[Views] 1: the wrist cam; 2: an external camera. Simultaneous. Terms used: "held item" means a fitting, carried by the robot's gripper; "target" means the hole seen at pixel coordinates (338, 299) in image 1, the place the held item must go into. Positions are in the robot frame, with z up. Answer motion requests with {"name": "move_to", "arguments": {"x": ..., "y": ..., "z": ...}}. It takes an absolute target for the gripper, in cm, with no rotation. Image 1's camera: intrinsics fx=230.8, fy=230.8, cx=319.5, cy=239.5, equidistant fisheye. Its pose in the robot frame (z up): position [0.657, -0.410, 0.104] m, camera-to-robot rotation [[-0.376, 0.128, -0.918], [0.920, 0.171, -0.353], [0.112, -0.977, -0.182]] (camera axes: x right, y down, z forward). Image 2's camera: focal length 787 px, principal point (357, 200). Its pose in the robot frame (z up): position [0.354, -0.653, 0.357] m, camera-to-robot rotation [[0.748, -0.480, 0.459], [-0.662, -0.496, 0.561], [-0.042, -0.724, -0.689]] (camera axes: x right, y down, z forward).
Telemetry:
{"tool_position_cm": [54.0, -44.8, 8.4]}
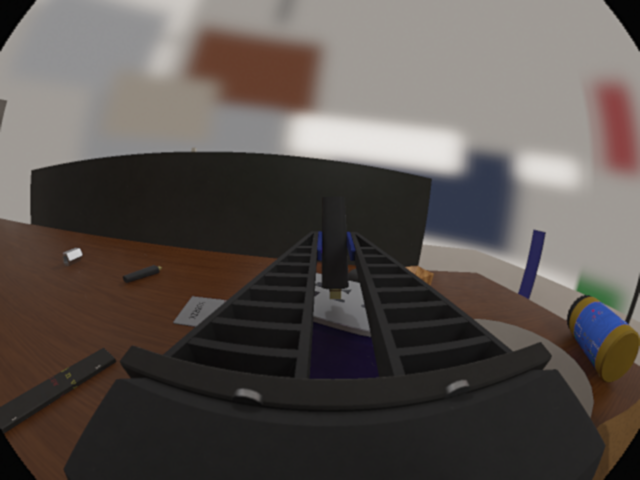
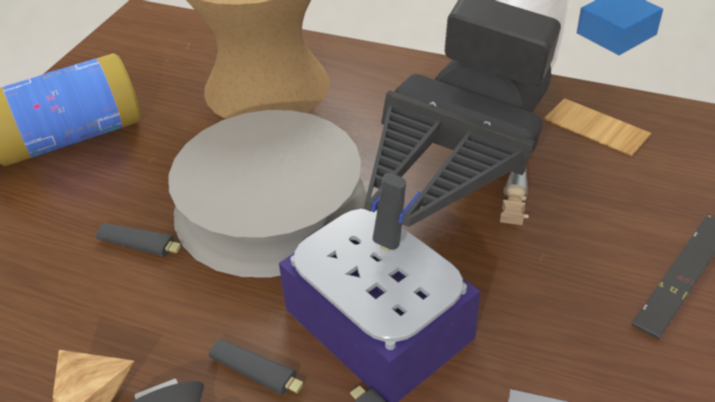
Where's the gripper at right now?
[54.0, -44.8, 8.4]
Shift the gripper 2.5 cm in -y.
{"name": "move_to", "arguments": {"x": 54.0, "y": -47.3, "z": 8.4}}
